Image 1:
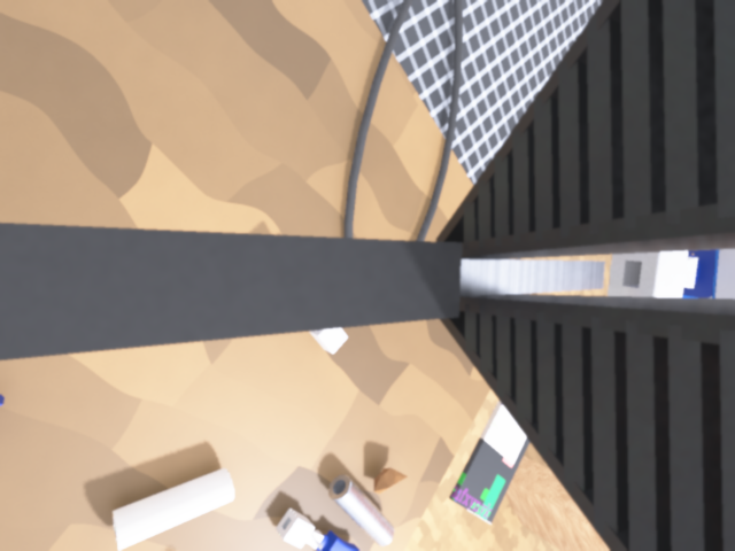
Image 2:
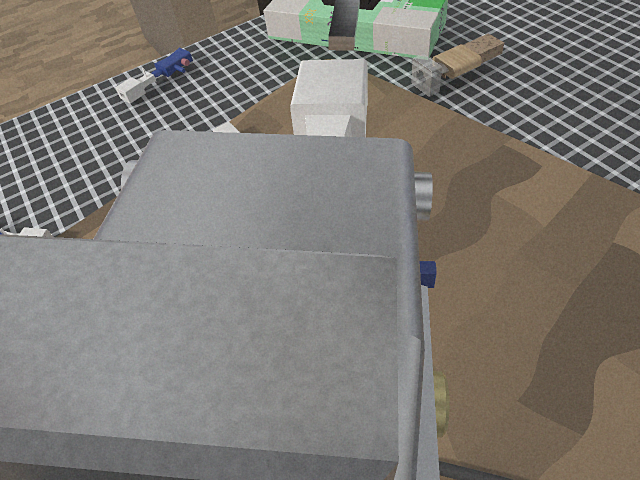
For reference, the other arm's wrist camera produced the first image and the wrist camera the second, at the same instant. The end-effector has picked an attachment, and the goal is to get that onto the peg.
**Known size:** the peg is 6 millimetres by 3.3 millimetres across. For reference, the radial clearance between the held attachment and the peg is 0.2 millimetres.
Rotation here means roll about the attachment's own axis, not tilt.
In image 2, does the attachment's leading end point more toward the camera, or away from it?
Away
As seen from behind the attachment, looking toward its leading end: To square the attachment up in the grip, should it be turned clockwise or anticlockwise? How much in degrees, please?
Clockwise, 3 deg
